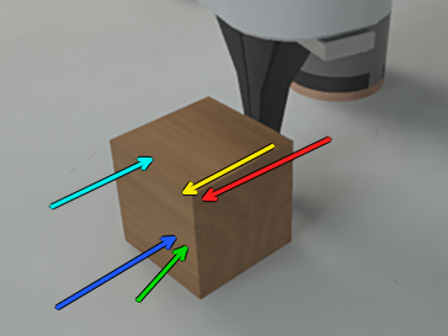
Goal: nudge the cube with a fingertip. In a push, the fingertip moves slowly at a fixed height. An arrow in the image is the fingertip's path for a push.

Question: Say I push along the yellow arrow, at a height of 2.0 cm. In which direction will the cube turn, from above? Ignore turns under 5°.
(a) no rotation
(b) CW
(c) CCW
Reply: c

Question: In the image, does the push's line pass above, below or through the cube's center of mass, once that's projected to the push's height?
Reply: Above it

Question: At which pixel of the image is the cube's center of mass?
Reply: (204, 193)

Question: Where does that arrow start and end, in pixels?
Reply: From (272, 145) to (184, 192)
